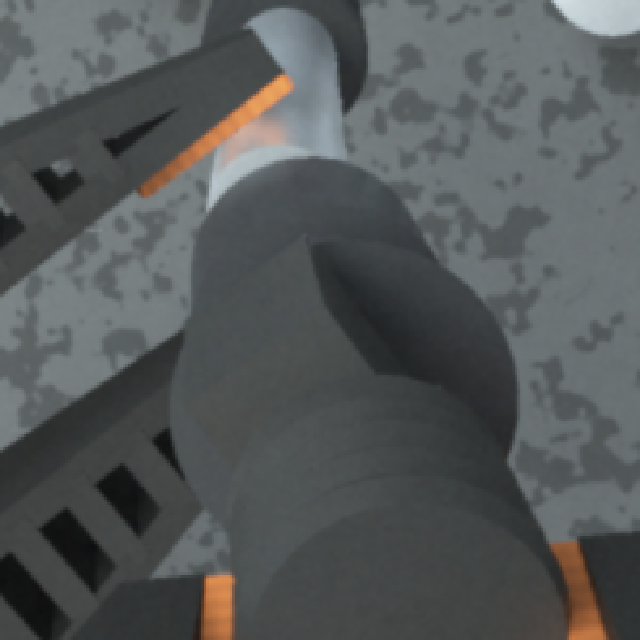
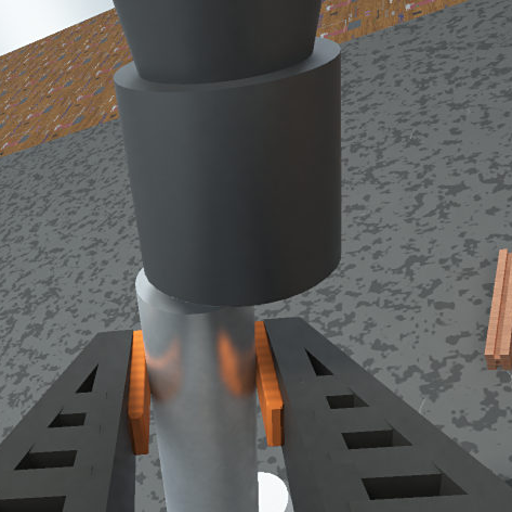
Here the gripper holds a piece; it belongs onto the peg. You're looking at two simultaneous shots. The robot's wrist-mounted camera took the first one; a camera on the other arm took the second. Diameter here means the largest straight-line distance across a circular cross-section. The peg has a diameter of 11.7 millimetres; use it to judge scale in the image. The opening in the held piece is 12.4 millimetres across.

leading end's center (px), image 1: (307, 272)
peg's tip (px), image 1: (278, 216)
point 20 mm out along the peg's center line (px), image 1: (276, 299)
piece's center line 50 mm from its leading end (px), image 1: (368, 503)
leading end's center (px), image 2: (240, 257)
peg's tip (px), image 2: (194, 278)
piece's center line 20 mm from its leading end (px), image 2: (222, 41)
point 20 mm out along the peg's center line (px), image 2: (177, 78)
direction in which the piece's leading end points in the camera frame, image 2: [0.15, 0.86, 0.49]
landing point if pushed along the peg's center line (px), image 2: (241, 277)
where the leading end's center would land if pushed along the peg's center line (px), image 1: (307, 263)
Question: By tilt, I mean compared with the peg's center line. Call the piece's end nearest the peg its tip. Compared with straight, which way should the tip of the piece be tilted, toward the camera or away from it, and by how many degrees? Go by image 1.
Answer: Toward the camera, 4.8°
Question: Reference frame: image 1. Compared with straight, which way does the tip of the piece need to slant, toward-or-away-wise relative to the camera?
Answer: Toward the camera
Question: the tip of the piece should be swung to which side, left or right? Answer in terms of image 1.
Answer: right
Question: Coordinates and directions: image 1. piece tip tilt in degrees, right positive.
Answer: -3.2
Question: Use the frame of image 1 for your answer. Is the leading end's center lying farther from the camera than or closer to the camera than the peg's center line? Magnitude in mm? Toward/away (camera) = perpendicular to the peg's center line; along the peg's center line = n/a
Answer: farther, 4.0 mm
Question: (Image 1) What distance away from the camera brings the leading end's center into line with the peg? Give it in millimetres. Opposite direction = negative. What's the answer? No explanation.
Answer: -4.0
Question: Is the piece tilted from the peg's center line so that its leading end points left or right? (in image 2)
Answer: right
